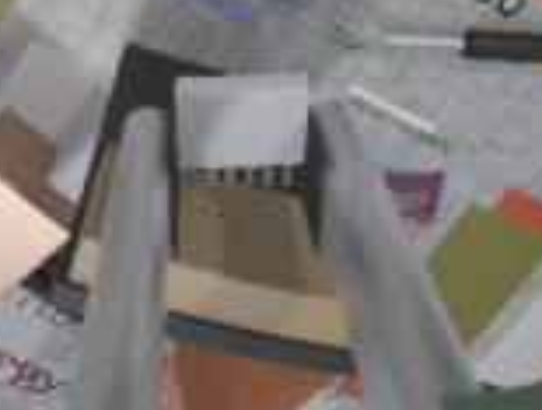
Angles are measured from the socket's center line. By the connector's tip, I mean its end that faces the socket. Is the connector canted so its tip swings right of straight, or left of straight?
Right

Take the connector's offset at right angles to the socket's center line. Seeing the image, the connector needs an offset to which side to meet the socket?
The left

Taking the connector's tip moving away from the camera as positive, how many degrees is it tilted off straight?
24°

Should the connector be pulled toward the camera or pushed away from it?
pushed

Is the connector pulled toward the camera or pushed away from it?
pulled
